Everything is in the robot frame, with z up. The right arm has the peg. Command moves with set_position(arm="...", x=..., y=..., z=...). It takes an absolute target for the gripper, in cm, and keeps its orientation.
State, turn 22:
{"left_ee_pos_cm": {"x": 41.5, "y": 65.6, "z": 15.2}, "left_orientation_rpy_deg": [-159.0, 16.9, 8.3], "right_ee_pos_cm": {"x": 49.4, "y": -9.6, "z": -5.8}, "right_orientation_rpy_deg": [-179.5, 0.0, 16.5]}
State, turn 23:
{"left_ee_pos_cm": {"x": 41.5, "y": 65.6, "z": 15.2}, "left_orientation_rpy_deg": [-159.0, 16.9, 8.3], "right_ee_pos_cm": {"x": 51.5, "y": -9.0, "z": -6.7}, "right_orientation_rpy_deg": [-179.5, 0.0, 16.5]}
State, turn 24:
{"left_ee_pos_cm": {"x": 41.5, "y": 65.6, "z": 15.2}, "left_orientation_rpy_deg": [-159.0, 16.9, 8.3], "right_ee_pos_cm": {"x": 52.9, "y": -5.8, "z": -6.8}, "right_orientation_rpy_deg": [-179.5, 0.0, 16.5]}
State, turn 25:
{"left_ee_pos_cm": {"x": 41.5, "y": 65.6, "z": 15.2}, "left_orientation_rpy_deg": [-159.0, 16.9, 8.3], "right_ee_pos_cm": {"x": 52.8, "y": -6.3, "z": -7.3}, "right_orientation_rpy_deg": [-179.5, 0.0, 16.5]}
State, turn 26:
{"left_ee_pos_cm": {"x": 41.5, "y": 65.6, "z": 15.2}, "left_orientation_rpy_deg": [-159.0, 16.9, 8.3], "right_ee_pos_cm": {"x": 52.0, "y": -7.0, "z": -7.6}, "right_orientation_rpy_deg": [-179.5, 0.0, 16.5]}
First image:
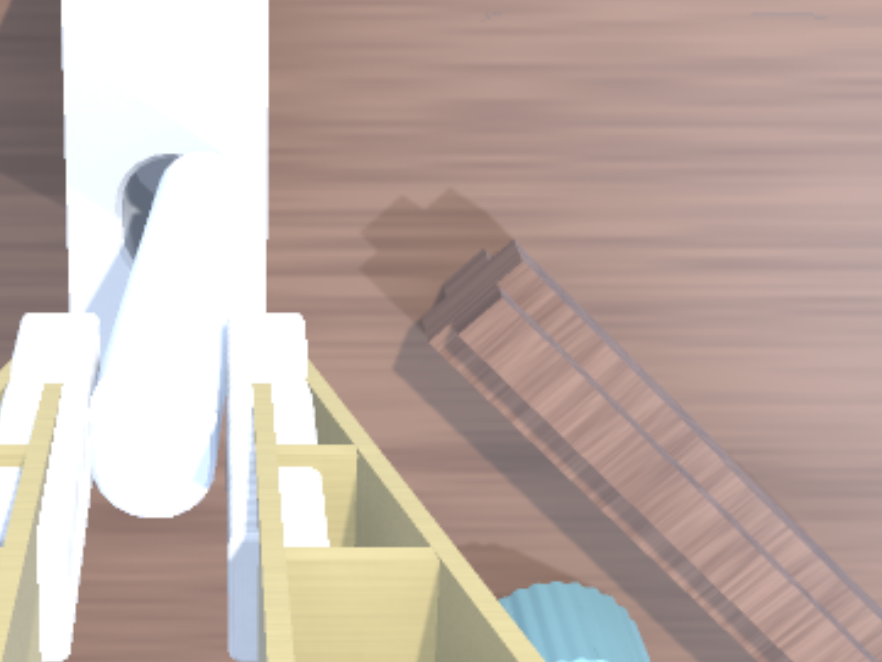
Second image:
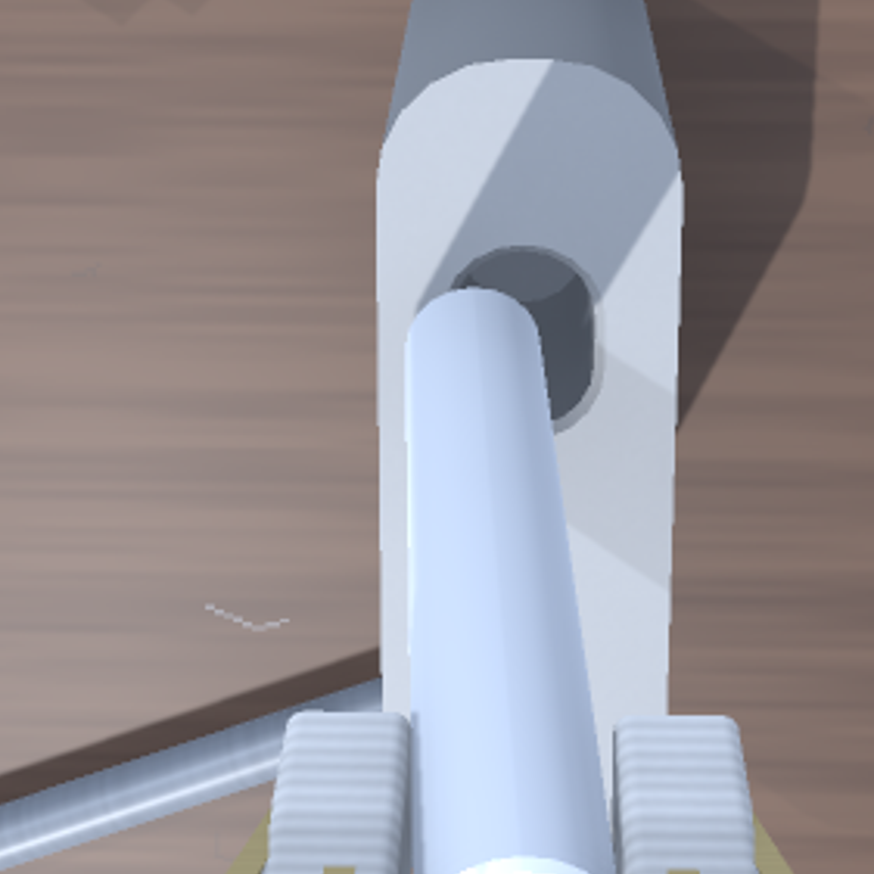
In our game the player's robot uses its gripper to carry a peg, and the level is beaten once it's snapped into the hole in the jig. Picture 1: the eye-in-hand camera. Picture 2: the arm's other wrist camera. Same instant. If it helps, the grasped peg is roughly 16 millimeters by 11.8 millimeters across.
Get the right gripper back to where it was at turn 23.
set_position(arm="right", x=51.5, y=-9.0, z=-6.7)

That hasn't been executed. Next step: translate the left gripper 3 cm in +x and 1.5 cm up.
set_position(arm="left", x=44.5, y=65.6, z=16.7)
